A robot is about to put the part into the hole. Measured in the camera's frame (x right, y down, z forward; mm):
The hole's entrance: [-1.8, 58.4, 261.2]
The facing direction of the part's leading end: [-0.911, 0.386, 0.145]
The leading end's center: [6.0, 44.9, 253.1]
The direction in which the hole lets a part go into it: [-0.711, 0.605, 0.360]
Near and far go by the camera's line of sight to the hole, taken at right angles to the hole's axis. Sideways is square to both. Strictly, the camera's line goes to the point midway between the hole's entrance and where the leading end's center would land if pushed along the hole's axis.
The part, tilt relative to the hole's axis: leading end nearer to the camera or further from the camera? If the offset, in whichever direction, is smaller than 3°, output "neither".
nearer
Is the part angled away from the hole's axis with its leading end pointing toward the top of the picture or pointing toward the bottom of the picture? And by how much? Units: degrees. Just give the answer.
15° up
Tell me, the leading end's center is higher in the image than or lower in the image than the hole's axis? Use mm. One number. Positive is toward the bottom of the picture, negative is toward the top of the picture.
-5
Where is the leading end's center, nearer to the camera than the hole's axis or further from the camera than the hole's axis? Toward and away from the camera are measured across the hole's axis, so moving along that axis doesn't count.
nearer
